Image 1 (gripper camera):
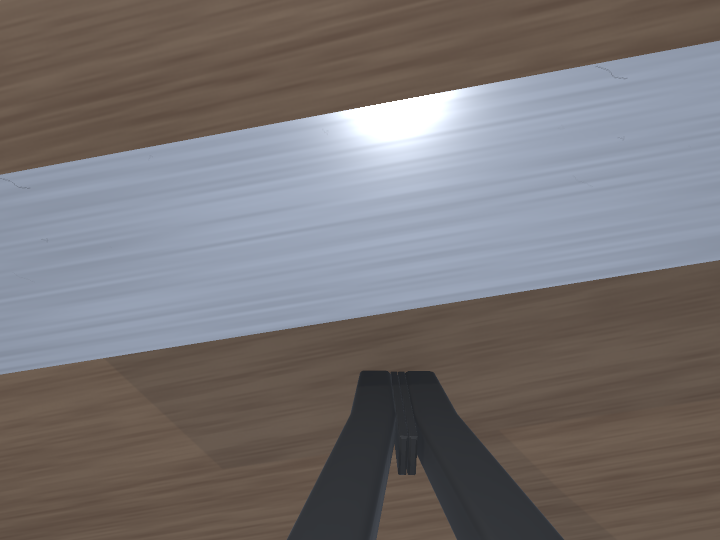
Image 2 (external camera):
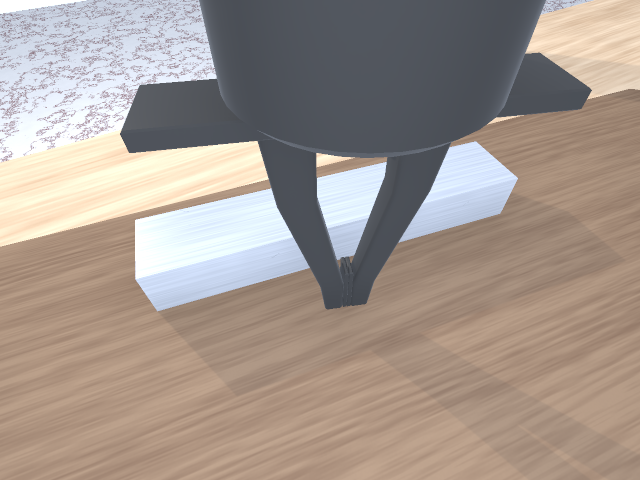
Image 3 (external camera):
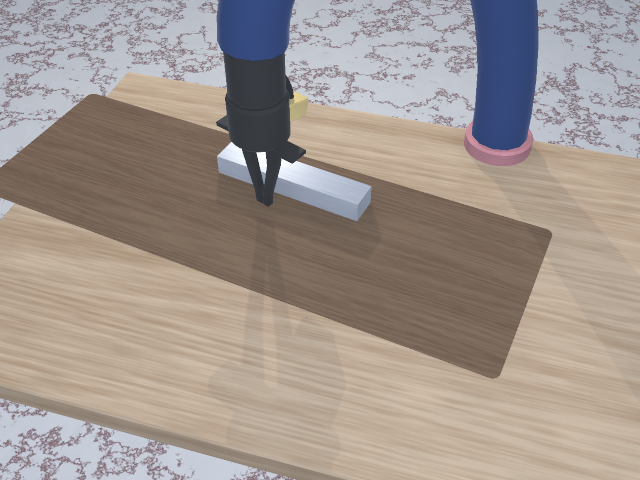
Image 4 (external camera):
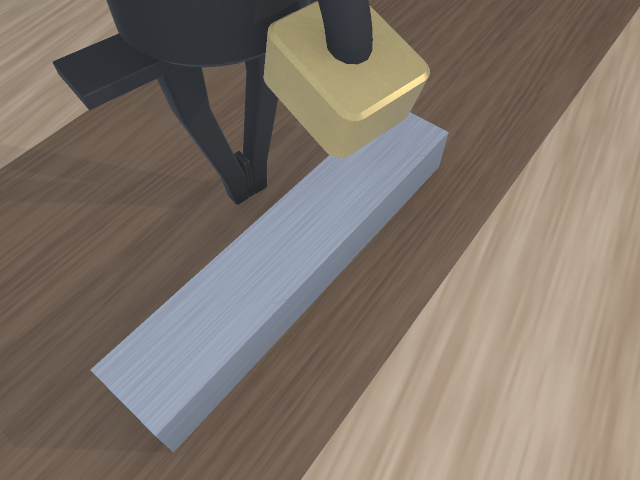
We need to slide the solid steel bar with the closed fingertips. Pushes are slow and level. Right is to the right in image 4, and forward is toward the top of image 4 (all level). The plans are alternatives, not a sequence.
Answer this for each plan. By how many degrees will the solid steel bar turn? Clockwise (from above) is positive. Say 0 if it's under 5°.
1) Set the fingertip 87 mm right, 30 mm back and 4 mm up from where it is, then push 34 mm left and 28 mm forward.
-16
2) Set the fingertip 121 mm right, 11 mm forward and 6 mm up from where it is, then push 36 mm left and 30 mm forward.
-14
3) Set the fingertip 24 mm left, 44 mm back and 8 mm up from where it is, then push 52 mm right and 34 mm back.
-25
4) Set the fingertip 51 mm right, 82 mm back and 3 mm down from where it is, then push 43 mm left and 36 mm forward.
20
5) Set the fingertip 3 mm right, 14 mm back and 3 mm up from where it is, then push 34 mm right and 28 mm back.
11
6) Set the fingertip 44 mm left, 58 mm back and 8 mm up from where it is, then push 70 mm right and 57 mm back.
-35
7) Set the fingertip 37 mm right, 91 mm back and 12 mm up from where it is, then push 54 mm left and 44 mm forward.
30
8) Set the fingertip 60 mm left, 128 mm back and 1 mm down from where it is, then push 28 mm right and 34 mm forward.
0
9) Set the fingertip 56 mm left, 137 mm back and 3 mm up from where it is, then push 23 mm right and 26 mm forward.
0
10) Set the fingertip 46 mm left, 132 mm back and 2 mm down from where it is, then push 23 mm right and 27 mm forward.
0
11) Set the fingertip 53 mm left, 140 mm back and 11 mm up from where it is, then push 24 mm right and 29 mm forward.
0
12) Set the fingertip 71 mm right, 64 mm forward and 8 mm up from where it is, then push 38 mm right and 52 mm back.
22
